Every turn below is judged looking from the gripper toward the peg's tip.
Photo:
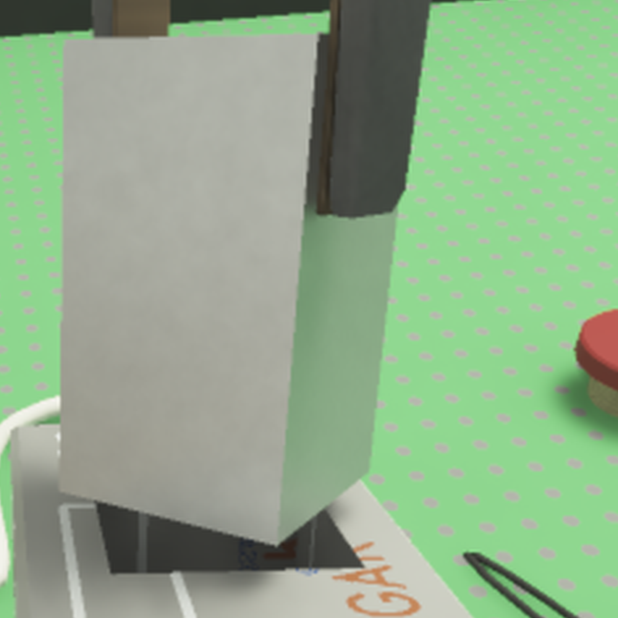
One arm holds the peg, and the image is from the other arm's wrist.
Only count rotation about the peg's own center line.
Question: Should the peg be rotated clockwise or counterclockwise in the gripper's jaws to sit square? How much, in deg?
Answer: clockwise, 23°
